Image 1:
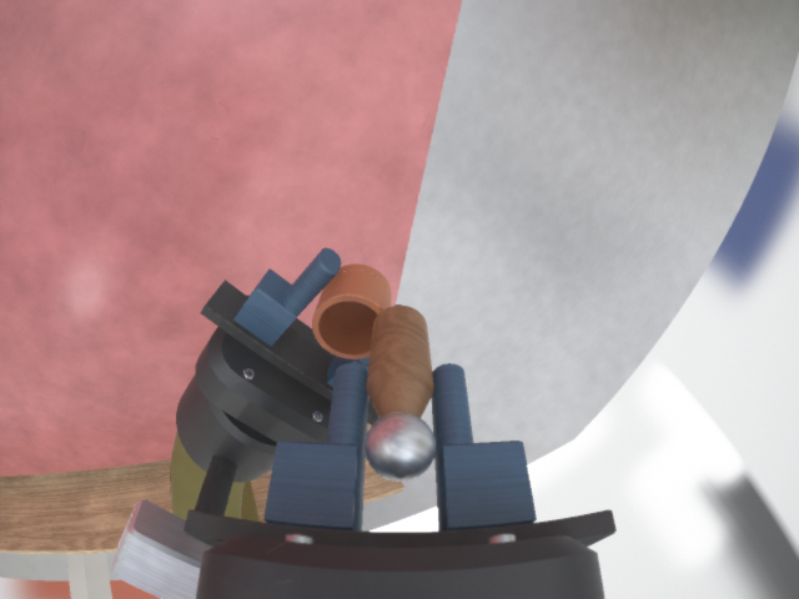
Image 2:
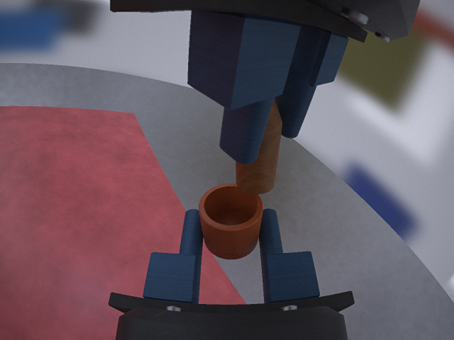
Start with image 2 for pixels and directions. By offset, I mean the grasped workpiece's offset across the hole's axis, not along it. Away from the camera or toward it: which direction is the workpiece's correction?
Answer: Toward the camera.

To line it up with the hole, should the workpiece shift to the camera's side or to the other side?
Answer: the camera's side

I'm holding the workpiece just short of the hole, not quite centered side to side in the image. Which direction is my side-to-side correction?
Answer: Leftward.
